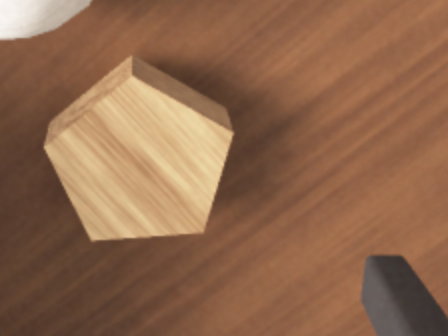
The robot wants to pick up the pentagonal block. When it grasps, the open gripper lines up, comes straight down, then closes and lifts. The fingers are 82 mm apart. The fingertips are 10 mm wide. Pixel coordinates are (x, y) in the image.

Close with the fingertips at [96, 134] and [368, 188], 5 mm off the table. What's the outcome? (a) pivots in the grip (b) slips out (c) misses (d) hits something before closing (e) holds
d
